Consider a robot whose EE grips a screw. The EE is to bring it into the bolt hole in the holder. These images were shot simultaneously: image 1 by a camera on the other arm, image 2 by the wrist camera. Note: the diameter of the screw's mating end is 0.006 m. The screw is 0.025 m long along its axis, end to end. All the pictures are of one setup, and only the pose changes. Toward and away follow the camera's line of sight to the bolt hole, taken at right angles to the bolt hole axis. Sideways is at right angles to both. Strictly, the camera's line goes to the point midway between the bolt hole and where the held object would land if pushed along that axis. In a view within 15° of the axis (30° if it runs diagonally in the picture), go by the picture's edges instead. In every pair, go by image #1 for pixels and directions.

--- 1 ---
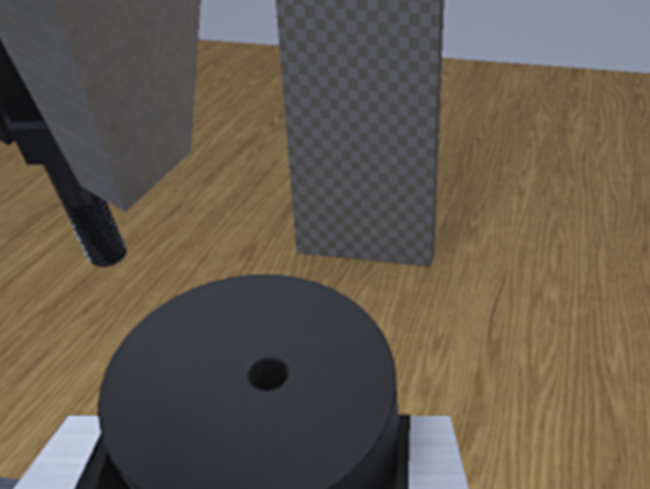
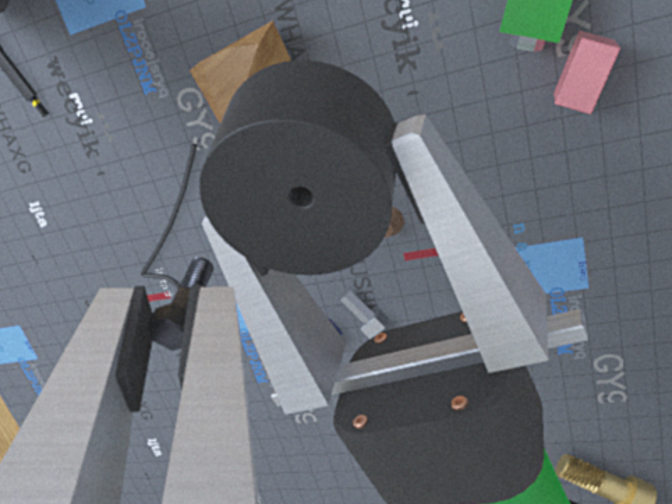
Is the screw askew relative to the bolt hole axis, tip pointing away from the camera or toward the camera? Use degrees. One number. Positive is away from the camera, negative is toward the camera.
-5
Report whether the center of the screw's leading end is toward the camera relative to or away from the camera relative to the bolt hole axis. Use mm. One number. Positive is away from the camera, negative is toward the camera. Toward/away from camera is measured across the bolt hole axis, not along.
+14.2
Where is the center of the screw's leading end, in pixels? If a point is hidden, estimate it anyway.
(108, 255)
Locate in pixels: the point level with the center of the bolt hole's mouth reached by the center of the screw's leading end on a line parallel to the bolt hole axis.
(153, 347)

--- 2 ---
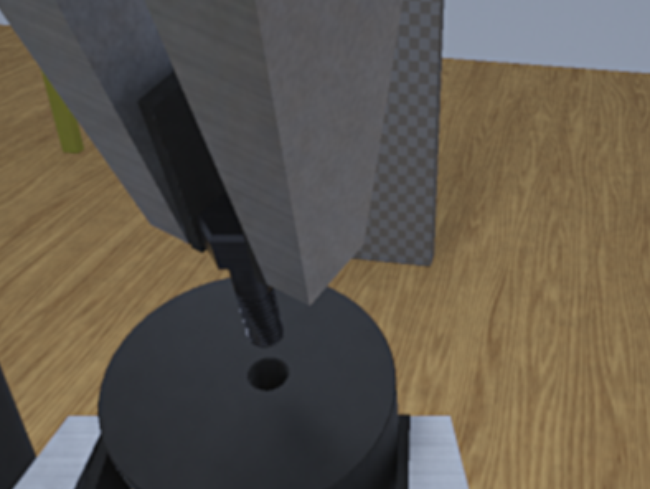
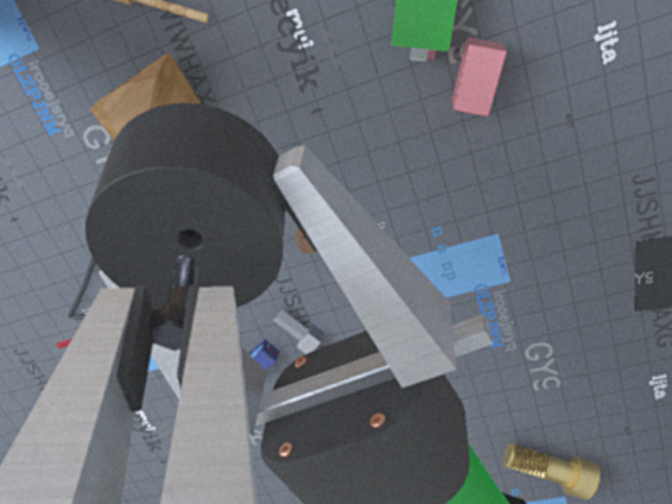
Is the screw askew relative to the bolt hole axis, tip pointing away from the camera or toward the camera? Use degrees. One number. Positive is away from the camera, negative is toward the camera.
-2
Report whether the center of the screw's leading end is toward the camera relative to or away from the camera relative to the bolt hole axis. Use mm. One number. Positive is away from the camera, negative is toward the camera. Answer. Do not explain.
0.0
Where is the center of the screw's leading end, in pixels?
(266, 334)
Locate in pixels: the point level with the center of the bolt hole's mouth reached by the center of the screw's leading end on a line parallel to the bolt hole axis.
(277, 371)

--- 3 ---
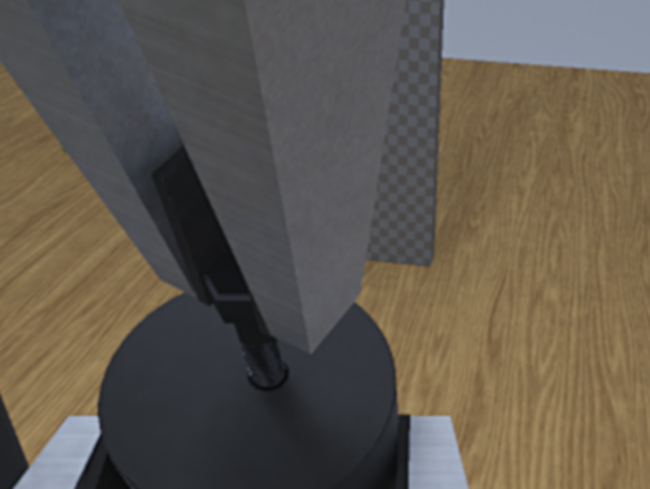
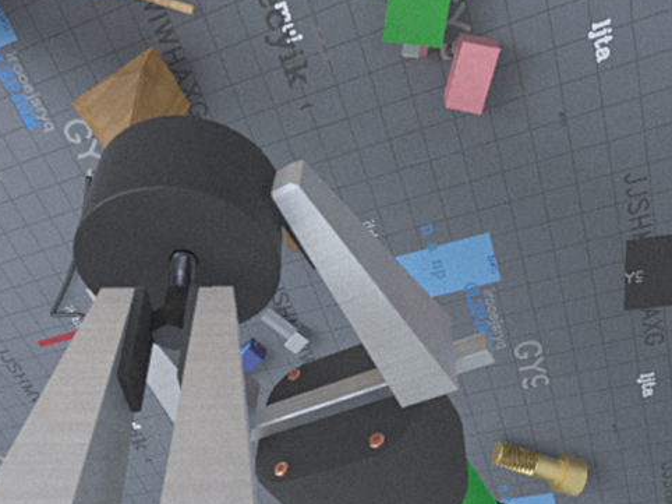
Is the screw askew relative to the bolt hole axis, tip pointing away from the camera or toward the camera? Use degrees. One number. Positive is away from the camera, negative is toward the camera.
0
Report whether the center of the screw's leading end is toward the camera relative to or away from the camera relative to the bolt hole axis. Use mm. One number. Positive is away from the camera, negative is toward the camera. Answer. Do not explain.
0.0
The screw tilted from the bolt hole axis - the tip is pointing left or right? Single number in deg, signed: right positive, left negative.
0
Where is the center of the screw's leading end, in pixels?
(268, 373)
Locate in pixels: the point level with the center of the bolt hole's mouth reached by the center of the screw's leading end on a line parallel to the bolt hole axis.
(268, 374)

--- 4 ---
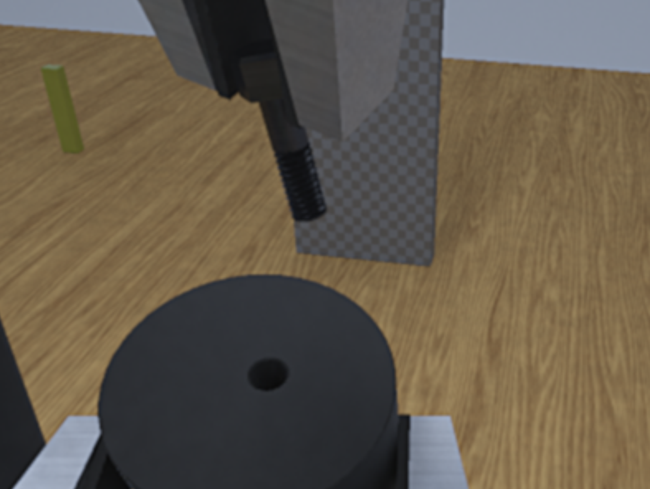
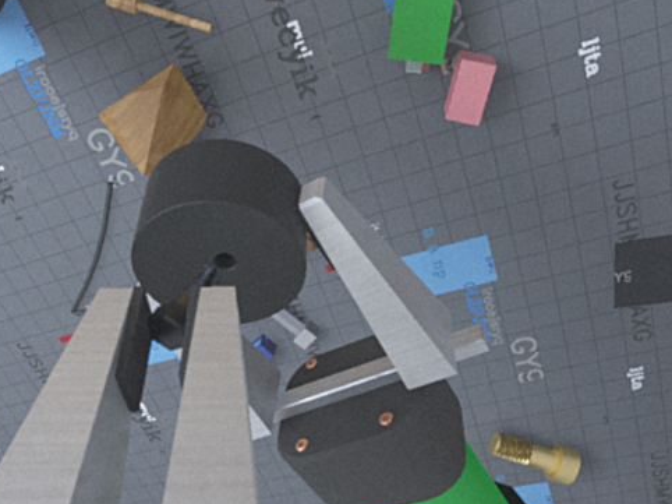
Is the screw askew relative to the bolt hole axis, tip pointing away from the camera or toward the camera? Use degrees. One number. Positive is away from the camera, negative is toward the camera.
-20
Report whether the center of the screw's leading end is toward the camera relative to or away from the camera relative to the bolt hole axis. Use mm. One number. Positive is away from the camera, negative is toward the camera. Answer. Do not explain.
+12.2
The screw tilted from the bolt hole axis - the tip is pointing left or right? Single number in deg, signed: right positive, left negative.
+4
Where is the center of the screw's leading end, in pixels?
(310, 214)
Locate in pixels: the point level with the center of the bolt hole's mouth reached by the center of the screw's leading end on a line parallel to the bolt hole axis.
(326, 307)

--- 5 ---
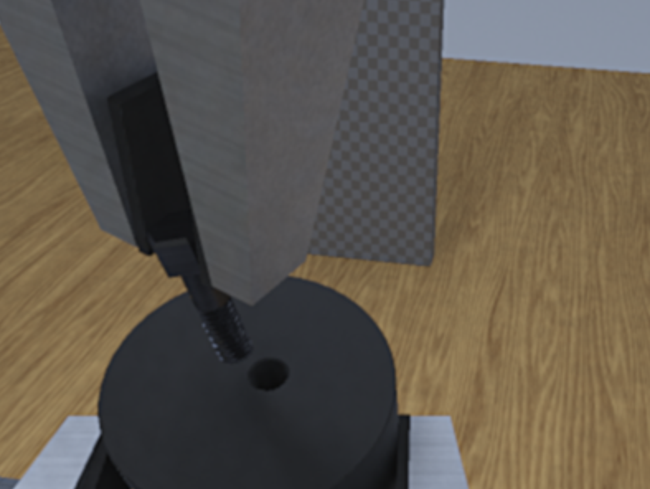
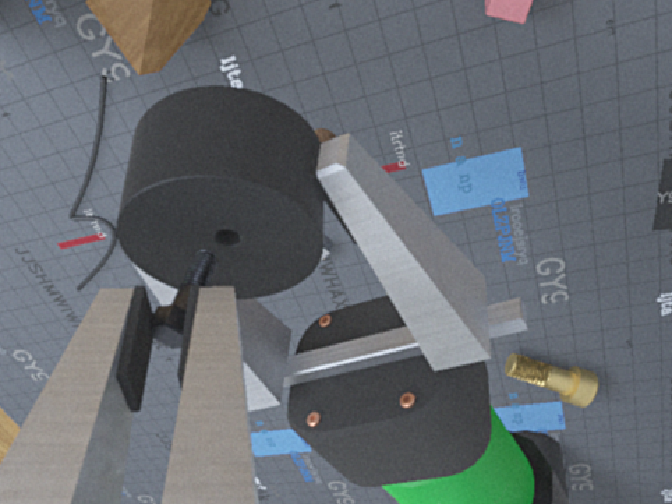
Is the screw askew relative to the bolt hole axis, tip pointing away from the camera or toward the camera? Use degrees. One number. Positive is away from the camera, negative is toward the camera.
-15
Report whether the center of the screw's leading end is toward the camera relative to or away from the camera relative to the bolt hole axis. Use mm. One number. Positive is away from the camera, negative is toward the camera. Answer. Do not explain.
+2.6
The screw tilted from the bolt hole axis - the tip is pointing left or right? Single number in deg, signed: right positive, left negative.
+5
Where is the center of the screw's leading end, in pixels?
(237, 353)
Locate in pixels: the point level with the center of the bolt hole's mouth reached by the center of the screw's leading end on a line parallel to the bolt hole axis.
(242, 369)

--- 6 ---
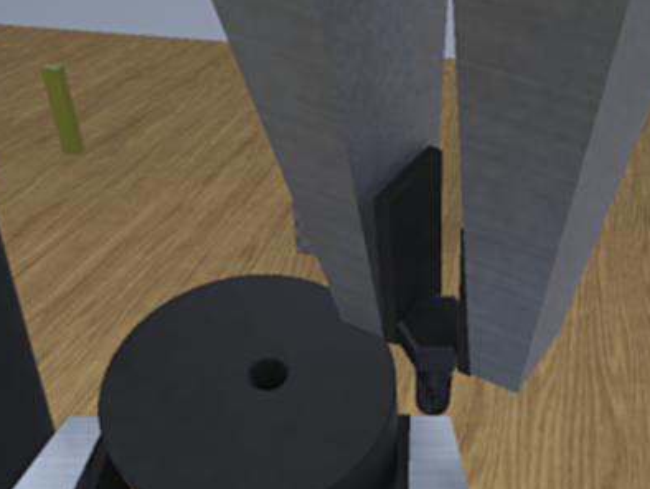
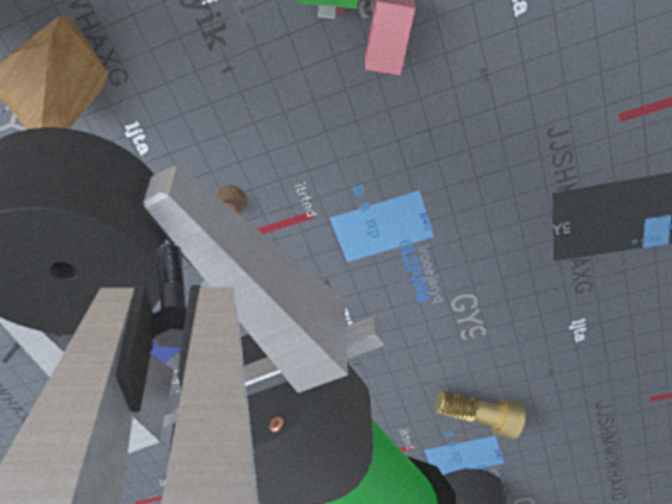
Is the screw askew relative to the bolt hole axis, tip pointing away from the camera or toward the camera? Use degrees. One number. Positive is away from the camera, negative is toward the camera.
+8
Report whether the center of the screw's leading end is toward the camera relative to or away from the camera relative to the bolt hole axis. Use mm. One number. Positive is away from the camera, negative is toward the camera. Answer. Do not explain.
-12.1
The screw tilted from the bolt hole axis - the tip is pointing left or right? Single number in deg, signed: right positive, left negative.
+1
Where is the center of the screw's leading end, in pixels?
(432, 401)
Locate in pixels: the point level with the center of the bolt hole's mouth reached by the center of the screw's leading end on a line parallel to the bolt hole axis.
(432, 408)
